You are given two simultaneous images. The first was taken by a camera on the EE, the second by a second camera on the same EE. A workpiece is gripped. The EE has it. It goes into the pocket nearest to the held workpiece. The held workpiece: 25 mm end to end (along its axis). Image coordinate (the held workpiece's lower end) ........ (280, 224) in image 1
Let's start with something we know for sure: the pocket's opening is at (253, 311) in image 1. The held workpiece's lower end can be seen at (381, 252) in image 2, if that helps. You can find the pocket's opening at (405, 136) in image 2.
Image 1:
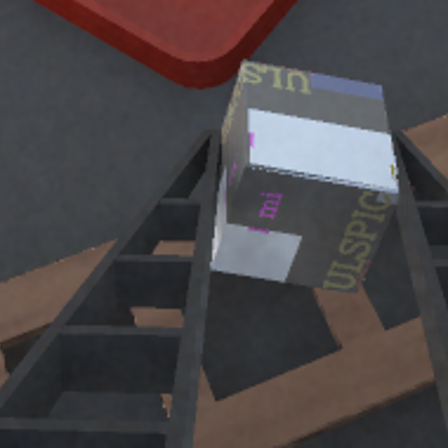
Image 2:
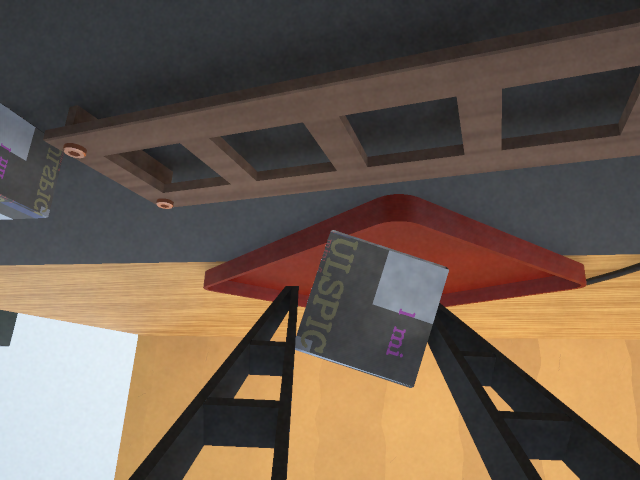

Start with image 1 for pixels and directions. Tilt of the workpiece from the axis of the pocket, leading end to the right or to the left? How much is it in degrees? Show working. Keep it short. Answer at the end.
Leading end at (280, 224)
20 mm back along its center line: (310, 142)
If it were straight, that would be at (279, 163)
The difference has a component of 32.2 px to the right
At about 6.14 px/mm, that's 32.2 / 6.14 = 5.2 mm
Its tail end leans asin(5.2 / 20) = 15° that way, so its leading end points to the left
So: 15° left
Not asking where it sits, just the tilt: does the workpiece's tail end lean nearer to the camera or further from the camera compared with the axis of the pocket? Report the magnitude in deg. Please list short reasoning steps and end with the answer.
Leading end at (280, 224)
20 mm back along its center line: (310, 142)
If it were straight, that would be at (279, 163)
The difference has a component of 23.8 px further from the camera
At about 5.36 px/mm, that's 23.8 / 5.36 = 4.4 mm
Its tail end leans asin(4.4 / 20) = 13° that way, so its leading end points nearer to the camera
So: 13° further
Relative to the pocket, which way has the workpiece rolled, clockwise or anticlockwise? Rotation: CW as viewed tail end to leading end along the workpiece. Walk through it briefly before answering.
Across its leading end, its midline runs from (213, 213) to (346, 236)
Matched to the pocket, that would run from (218, 235) to (338, 214)
So it's rolled about 23° clockwise
So: clockwise
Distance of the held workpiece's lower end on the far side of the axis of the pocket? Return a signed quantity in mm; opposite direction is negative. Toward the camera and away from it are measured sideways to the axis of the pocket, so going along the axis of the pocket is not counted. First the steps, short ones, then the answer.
Image 1: leading end at (280, 224), pocket at (253, 311)
Image 2: leading end at (381, 252), pocket at (405, 136)
Let g be the gap along the axis, d the offset away from image 1's camera, and s the offset to the right in image 1
s ≈ 5.4 mm
In image 1 it looks 14.0 mm out along the axis: 0.41 g + 0.91 d - 0.03 s = 14.0
In image 2 it looks 25.2 mm out along the axis: 0.86 g + 0.5 d - 0.11 s = 25.2
Solving: g = 28.4 mm, d = 2.8 mm
So: +2.8
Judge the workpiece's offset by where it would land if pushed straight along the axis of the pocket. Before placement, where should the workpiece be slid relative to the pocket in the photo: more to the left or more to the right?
It should be slid more to the left.
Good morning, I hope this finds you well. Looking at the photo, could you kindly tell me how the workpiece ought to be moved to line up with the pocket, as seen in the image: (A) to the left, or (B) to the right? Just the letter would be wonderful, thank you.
A
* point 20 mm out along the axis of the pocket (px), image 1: (250, 262)
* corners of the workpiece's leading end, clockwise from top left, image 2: (333, 229), (446, 267), (419, 269), (329, 240)
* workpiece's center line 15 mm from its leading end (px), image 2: (361, 315)
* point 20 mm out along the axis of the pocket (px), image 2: (406, 214)
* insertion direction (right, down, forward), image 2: [0.05, -0.95, 0.31]
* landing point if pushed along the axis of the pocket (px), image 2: (381, 141)
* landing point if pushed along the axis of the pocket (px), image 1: (280, 298)
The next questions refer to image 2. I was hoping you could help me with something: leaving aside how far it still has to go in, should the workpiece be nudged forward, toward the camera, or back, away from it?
forward
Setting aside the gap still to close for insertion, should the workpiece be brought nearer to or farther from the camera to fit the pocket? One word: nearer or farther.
nearer
